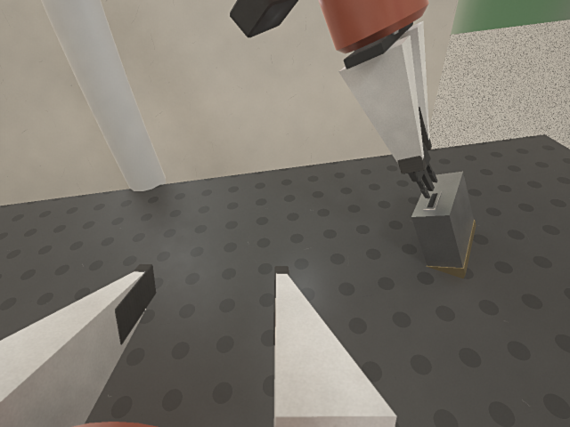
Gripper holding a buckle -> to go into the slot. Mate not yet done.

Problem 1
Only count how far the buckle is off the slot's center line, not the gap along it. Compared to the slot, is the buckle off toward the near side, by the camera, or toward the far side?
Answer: Toward the far side, 5.6 mm.
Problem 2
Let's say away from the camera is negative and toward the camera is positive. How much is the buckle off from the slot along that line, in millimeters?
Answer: -5.6 mm
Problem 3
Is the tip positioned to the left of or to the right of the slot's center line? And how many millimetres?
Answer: Right, 1.6 mm
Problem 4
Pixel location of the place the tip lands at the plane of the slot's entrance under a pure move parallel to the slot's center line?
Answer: (433, 196)
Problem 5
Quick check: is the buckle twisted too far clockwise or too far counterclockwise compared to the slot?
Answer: clockwise
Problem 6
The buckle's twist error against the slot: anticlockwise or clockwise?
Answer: The twist error is clockwise.
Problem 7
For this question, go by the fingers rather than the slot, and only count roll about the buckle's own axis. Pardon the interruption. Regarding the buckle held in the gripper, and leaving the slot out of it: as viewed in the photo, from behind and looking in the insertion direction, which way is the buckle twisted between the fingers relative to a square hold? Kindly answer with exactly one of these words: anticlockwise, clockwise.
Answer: clockwise
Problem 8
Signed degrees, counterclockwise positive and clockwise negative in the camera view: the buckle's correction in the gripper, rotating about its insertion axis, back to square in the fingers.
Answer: 19.0°
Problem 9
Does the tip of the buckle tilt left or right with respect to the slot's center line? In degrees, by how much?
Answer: Right, 6.8 degrees
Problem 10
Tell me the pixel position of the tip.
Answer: (431, 189)
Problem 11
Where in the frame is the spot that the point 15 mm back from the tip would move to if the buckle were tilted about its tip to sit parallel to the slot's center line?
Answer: (427, 174)
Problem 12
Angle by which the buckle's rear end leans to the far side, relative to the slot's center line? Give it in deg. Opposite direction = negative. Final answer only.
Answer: -19.5
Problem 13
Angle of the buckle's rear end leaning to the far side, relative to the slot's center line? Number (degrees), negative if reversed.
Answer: -19.5
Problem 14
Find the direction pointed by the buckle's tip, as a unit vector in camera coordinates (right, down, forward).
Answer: [0.59, 0.55, 0.60]
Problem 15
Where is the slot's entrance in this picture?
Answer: (432, 200)
